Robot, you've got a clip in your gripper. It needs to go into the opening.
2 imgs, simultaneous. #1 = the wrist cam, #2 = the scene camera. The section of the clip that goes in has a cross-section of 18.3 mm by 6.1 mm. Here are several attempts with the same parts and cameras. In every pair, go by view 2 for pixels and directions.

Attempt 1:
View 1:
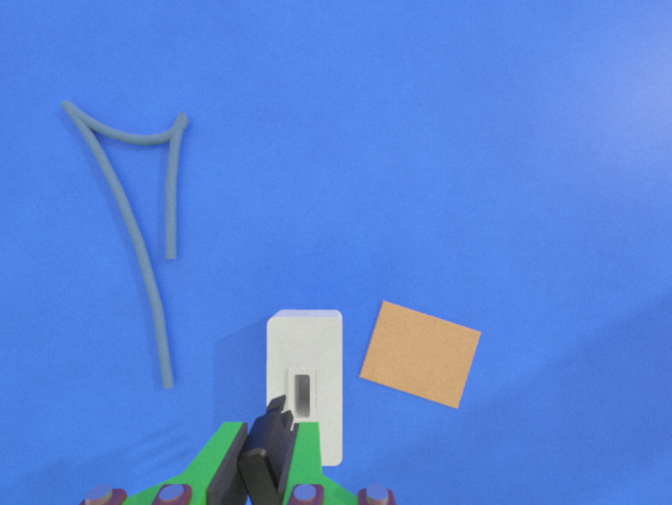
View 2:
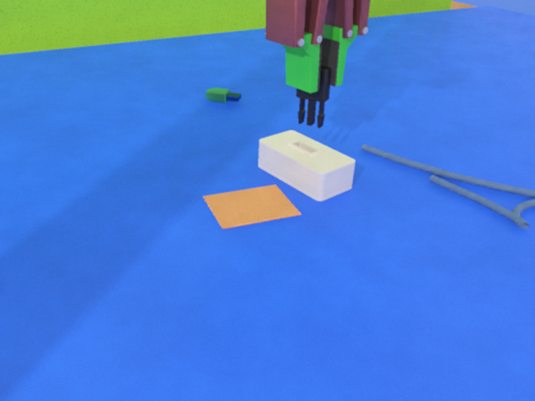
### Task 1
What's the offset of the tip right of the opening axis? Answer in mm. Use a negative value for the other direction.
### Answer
2.4
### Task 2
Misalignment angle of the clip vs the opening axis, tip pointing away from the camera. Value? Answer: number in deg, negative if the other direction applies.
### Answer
0
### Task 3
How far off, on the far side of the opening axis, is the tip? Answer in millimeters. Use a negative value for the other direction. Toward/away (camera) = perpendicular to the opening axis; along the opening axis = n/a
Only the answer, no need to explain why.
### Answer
4.5
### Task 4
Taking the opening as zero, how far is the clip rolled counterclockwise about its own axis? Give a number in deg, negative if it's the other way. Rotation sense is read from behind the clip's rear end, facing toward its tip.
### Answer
21

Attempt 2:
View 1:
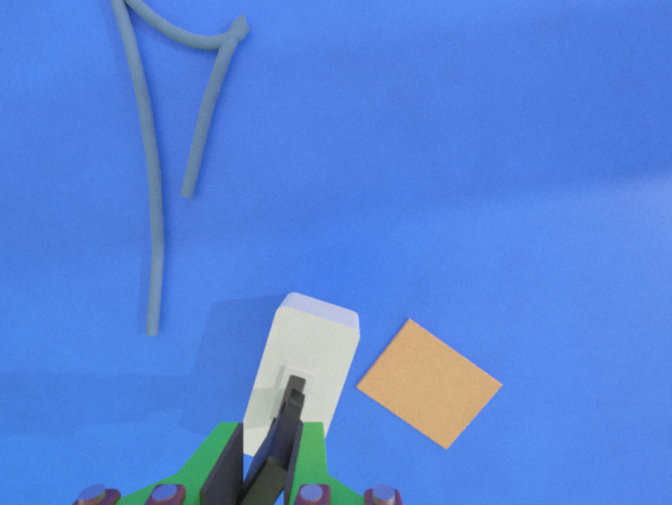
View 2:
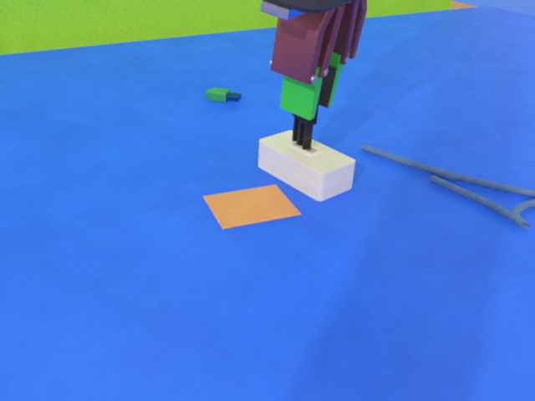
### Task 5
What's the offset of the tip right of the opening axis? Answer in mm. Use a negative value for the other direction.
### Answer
-3.1
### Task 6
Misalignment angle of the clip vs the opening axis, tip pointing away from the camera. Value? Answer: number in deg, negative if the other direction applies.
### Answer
1
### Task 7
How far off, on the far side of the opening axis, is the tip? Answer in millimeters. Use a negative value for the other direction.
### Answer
2.9
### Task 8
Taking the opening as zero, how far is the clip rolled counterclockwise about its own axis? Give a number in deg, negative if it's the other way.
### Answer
-14

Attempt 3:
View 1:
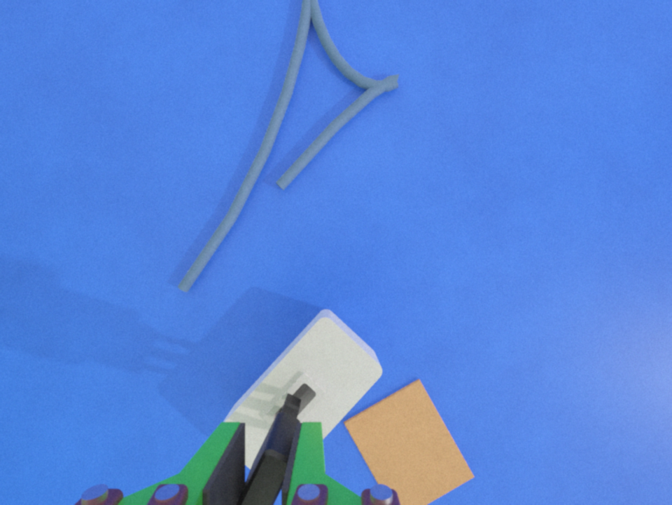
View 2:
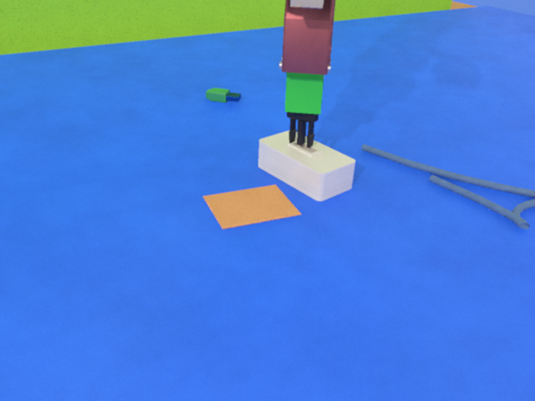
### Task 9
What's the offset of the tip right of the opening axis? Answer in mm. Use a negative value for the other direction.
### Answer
-3.2
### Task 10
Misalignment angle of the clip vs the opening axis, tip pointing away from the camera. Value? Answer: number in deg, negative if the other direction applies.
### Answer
-1
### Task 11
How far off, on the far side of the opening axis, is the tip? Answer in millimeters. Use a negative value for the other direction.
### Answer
3.6
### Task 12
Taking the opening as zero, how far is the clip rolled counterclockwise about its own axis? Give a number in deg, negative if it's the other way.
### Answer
17
